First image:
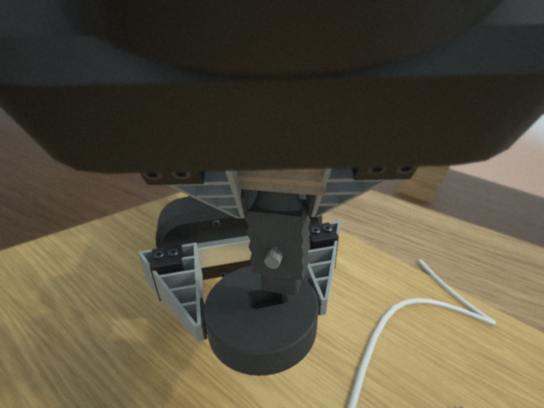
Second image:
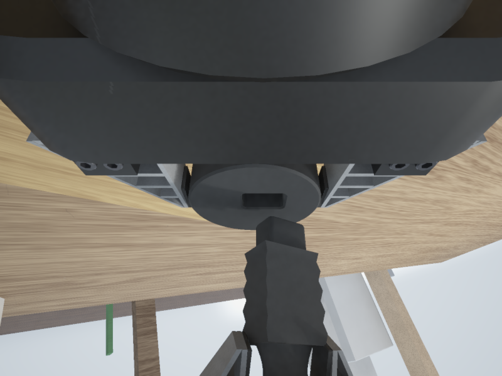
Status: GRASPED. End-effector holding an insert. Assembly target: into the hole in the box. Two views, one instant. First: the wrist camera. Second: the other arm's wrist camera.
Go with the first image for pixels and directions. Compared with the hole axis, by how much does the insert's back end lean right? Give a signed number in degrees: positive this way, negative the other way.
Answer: -2

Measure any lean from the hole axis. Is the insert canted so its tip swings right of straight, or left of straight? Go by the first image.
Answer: Right

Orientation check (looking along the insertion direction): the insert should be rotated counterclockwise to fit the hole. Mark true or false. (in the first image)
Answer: True

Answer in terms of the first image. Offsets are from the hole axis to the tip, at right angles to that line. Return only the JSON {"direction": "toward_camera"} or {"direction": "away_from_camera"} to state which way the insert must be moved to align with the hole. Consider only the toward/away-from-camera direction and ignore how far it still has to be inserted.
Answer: {"direction": "away_from_camera"}

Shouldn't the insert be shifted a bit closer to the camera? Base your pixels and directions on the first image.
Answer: No

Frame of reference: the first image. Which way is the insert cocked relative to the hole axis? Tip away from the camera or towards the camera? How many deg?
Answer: Towards, 1 degree

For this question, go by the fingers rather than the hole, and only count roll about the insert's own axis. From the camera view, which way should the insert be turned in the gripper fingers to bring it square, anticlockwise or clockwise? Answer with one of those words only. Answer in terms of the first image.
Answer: anticlockwise
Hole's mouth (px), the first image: (267, 296)
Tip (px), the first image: (282, 284)
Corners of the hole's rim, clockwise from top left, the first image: (247, 290), (281, 284), (287, 301), (252, 308)
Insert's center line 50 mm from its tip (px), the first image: (277, 193)
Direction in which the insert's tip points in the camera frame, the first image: [0.05, 0.88, 0.47]
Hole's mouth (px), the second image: (263, 201)
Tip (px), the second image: (280, 225)
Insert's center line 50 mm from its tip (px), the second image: (285, 364)
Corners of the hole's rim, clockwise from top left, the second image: (241, 194), (285, 194), (283, 208), (242, 208)
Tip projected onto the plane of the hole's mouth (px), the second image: (278, 205)
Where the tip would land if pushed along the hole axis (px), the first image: (282, 298)
